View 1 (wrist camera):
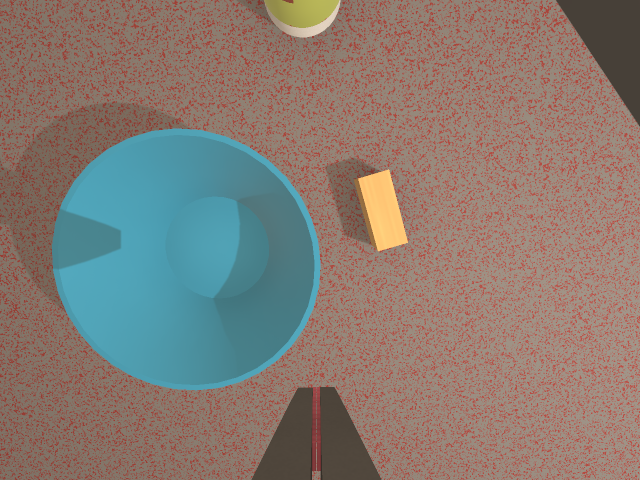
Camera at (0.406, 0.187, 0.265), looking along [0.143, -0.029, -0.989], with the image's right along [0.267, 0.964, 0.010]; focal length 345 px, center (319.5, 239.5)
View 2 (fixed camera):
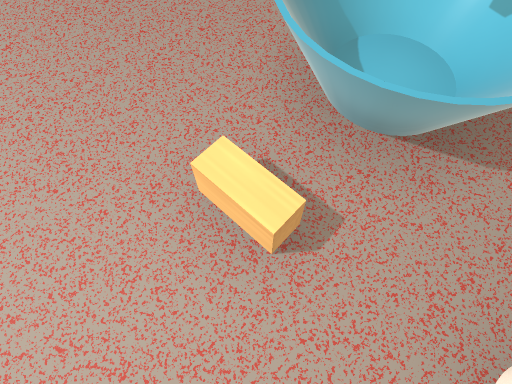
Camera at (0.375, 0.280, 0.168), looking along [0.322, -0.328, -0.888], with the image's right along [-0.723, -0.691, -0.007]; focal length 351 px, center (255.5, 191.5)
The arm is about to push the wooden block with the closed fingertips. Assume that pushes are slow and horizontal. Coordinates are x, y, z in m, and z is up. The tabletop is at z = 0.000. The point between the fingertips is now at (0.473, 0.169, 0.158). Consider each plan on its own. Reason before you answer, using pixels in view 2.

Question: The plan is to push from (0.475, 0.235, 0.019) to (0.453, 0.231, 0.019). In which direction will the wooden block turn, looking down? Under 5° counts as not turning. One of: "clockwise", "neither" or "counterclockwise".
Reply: Center of mass: (247, 194)
Path: (177, 147) to (213, 168)
Looking along the push, its line passes 0.001 m left of the center of mass.
That leaves almost no lever to turn it.
Answer: neither

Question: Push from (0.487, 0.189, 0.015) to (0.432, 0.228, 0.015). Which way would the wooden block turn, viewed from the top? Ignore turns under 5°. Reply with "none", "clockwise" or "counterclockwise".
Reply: Center of mass: (247, 194)
Path: (226, 92) to (247, 195)
The line of the push goes through the center of mass.
The fingertip meets that side 54° from head-on, so it slides along it, and the force ends up right of the center of mass.
That turns it counterclockwise.
Answer: counterclockwise

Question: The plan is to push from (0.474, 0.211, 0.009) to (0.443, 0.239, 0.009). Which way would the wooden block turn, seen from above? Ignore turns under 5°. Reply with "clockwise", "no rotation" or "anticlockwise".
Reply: Center of mass: (247, 194)
Path: (216, 133) to (217, 201)
Looking along the push, its line passes 0.015 m right of the center of mass.
Pushing on the right turns it counterclockwise.
Answer: anticlockwise

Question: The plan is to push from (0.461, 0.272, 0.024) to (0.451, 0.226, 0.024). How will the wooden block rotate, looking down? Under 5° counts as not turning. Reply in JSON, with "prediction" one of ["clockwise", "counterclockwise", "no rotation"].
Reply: Center of mass: (247, 194)
Path: (131, 209) to (221, 161)
Looking along the push, its line passes 0.018 m left of the center of mass.
Pushing on the left turns it clockwise.
Answer: {"prediction": "clockwise"}
